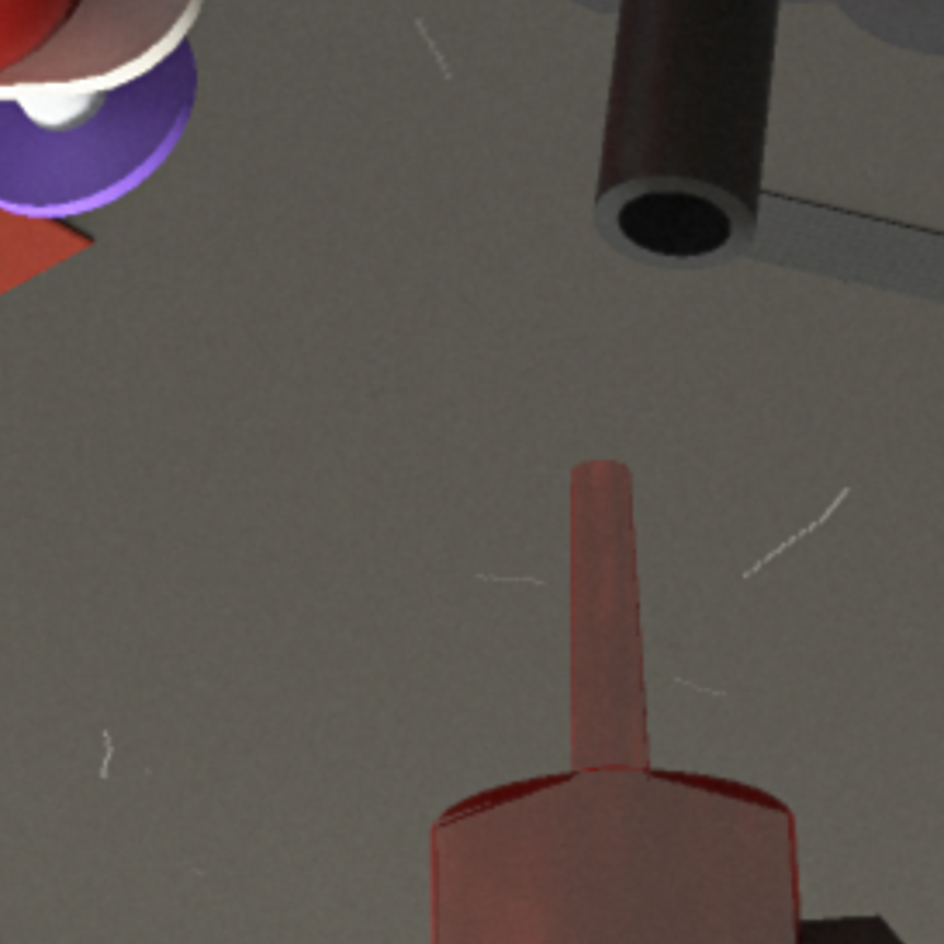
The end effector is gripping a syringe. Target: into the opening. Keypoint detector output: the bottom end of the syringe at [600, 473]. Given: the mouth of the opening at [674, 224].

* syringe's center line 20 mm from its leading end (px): [612, 814]
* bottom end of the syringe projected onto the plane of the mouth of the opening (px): [631, 218]
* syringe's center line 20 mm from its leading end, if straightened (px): [558, 813]
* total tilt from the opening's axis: 8°
